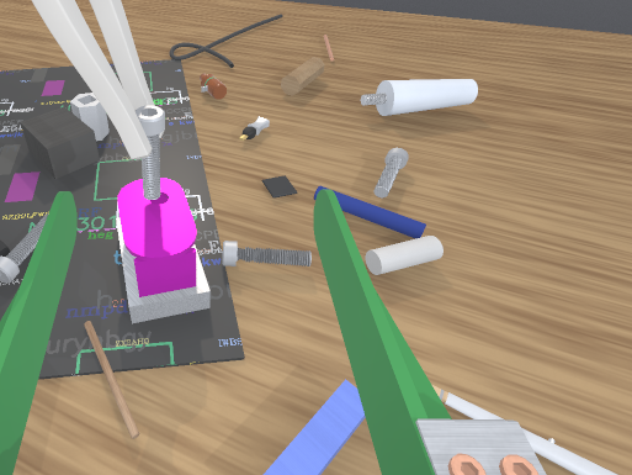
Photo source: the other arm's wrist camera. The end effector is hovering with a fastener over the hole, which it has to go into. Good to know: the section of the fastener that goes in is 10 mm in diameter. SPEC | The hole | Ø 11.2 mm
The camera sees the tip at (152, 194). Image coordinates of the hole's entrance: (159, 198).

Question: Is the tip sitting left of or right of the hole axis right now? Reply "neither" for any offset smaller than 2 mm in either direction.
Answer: left
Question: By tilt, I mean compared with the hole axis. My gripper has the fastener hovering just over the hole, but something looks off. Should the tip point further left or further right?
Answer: Further right.
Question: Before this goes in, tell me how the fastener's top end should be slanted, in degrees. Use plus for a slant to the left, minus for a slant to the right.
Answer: +3°
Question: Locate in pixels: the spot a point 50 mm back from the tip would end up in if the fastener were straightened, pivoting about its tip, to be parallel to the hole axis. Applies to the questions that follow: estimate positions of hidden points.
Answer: (144, 117)
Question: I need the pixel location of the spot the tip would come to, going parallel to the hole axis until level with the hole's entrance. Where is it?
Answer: (152, 201)
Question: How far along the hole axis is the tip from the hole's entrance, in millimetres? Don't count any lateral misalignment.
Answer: 4.7 mm
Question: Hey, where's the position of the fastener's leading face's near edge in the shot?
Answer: (152, 200)
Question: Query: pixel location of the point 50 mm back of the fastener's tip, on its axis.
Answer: (149, 117)
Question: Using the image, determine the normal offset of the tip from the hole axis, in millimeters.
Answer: 4.5 mm
